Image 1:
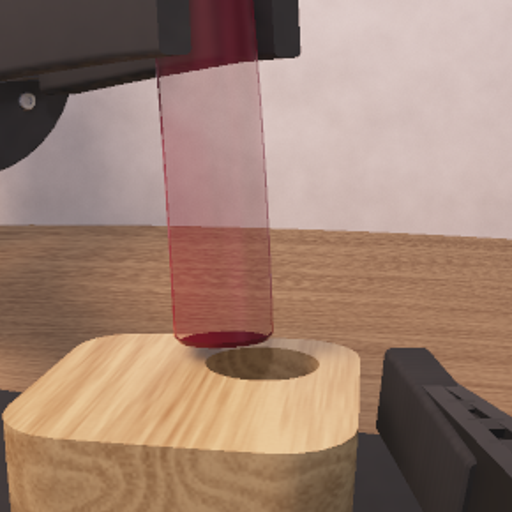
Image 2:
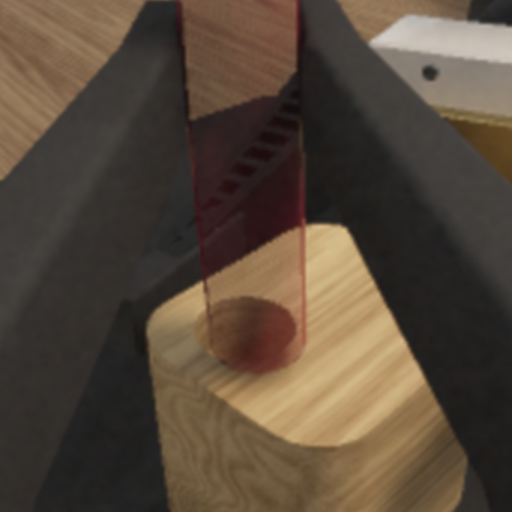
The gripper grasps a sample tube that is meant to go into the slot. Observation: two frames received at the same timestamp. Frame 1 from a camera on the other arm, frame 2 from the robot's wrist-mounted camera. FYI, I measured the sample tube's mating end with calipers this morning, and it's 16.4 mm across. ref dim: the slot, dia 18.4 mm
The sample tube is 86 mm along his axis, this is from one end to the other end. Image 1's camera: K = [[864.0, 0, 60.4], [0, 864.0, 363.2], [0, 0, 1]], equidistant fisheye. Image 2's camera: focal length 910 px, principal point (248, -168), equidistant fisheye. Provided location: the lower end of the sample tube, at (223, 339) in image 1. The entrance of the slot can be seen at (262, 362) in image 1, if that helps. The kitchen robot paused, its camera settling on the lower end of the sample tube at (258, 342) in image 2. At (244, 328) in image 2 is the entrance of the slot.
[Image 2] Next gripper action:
Tilt the sample tube's top 4.9° farther from the camera, pivoting on its tip. Move the sample tube 2 mm left and 7 mm farther from the camera. Then guide it straight in.
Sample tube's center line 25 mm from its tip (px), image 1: (215, 185)
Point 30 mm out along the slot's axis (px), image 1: (261, 173)
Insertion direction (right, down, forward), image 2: [0.03, 0.98, 0.18]
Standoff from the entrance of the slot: 3 mm
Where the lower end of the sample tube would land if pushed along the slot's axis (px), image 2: (258, 353)
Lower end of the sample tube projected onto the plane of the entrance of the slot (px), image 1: (223, 355)
